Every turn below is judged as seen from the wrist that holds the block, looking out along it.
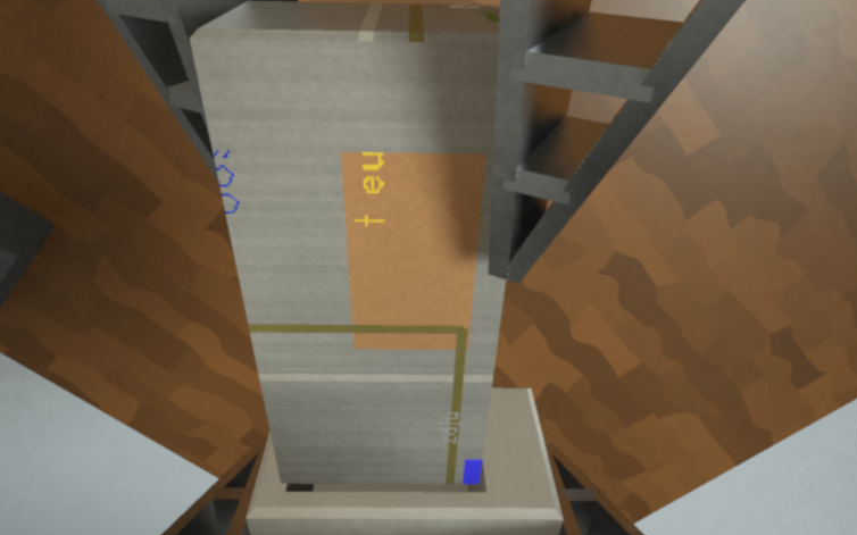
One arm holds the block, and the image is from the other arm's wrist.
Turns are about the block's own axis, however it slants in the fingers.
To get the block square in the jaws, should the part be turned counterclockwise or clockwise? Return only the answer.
clockwise
